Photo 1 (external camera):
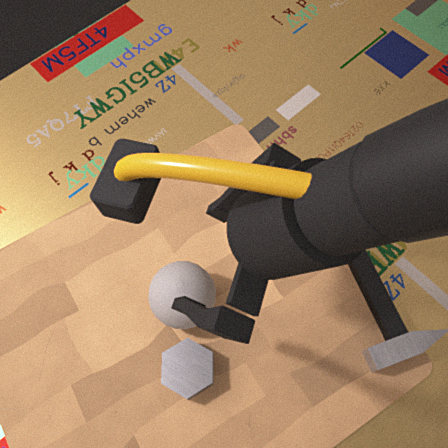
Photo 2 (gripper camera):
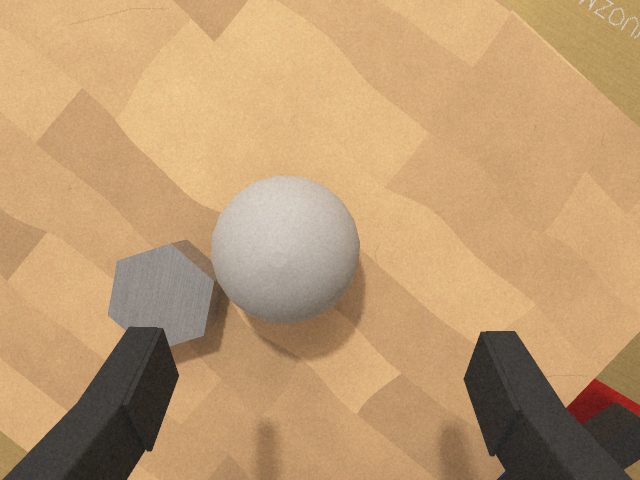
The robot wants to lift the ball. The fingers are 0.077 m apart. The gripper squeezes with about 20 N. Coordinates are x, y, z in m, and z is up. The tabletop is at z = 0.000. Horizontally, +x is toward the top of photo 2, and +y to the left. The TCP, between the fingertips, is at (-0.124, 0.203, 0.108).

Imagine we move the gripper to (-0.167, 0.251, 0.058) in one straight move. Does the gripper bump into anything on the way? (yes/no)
no
